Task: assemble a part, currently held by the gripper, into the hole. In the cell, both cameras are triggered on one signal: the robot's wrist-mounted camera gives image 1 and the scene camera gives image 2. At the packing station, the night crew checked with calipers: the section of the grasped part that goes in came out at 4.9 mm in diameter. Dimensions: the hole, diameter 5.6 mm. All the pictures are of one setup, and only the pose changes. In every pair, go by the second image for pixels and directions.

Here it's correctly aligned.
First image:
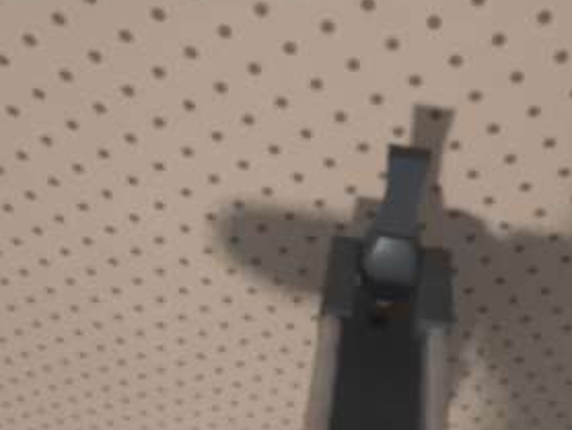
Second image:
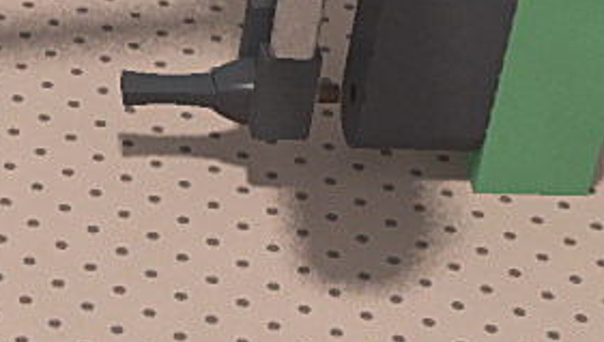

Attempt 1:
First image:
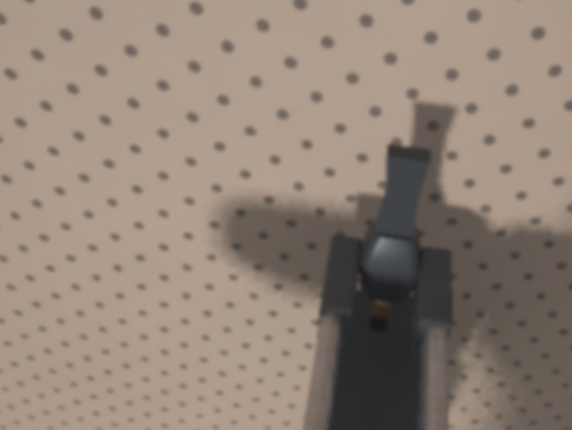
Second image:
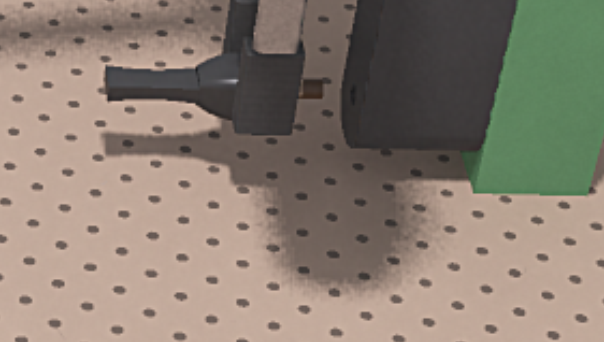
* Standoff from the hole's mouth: 8 mm

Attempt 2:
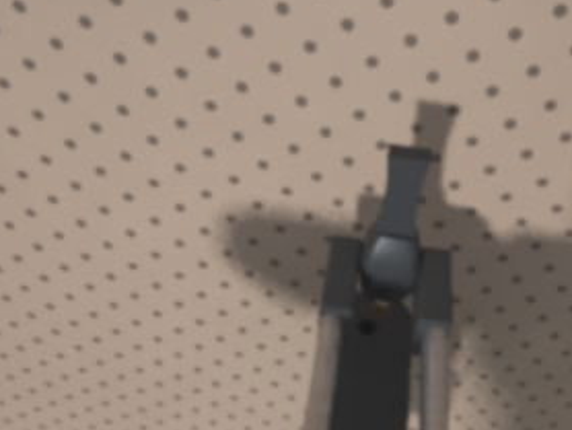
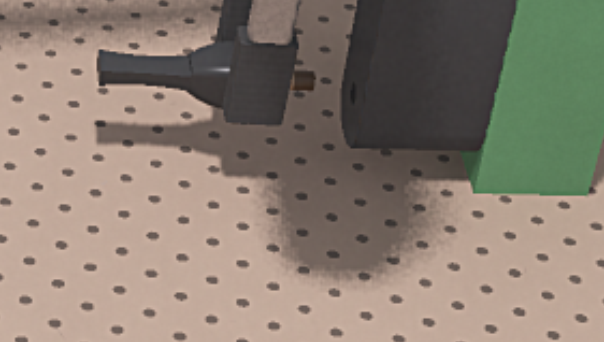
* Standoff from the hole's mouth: 10 mm

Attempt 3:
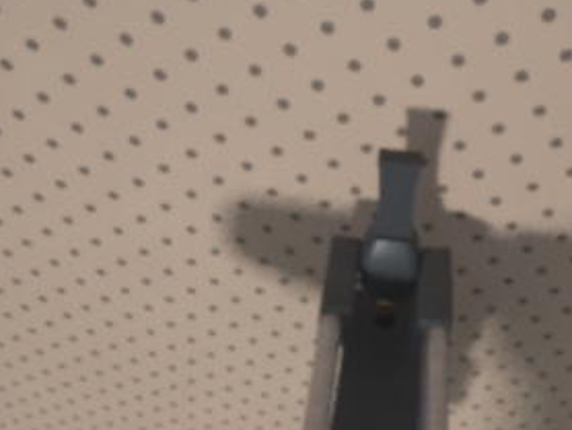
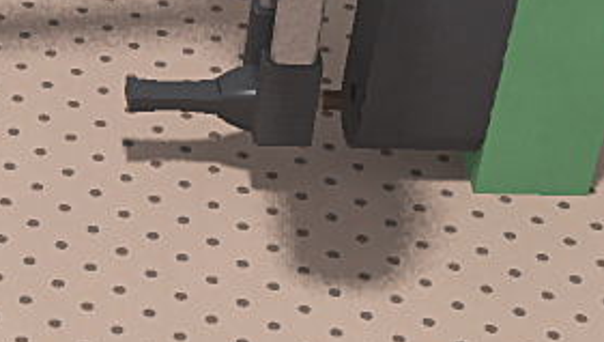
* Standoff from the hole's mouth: 3 mm
